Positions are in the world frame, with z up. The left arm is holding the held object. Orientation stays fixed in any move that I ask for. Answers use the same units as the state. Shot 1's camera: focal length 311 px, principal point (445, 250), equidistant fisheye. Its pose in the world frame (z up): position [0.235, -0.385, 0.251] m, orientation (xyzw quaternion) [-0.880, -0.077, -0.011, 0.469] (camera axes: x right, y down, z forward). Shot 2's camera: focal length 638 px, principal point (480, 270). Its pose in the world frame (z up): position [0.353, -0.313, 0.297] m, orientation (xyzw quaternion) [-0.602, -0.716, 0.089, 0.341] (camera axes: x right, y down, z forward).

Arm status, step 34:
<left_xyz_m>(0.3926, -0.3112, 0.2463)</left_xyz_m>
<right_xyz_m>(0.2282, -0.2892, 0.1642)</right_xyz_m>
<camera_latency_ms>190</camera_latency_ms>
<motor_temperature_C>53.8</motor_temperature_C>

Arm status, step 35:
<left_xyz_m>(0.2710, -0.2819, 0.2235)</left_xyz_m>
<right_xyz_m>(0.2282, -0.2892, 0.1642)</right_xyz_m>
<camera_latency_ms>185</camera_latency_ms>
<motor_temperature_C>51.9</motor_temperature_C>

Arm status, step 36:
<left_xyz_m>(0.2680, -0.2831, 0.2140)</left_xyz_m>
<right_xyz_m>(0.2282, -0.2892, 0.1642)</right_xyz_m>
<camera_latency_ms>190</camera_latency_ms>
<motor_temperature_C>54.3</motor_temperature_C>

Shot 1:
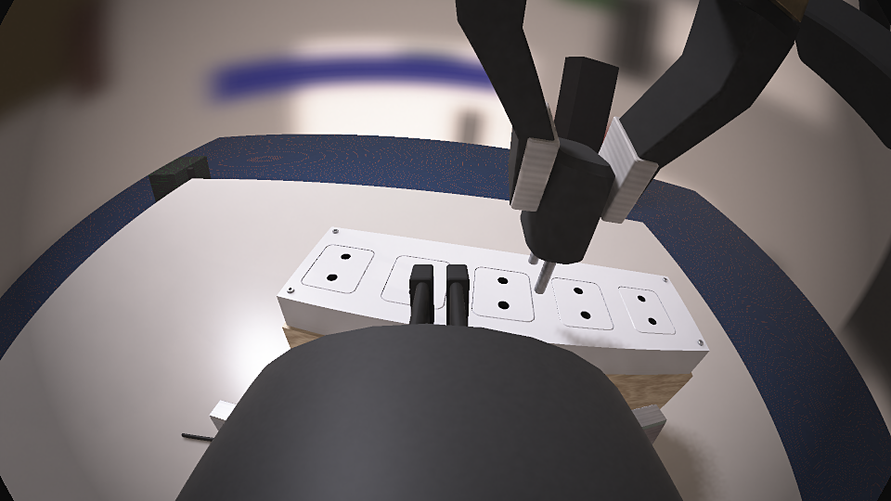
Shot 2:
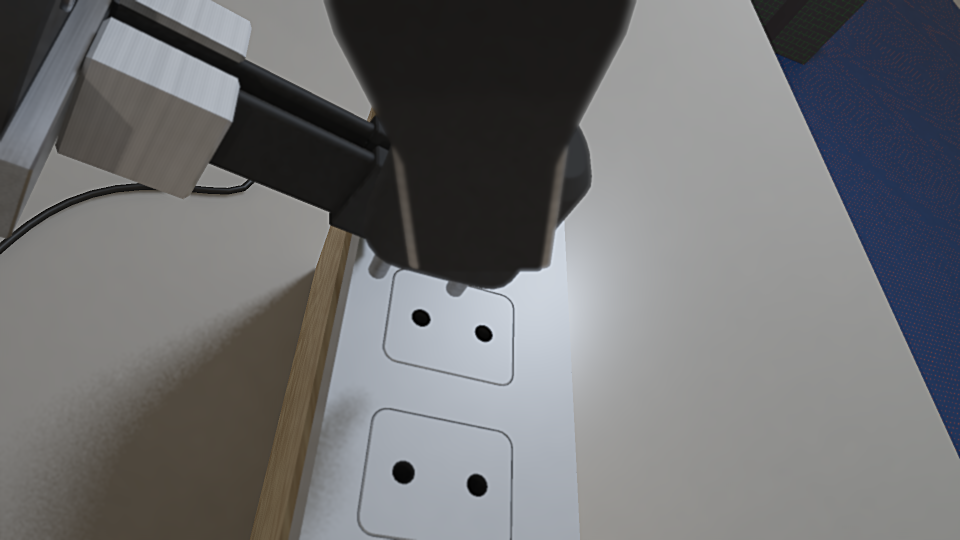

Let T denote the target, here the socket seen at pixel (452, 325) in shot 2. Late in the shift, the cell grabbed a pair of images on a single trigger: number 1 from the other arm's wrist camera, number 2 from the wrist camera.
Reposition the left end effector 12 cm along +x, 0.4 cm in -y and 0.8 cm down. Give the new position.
(0.3880, -0.2871, 0.2060)

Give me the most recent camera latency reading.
190 ms
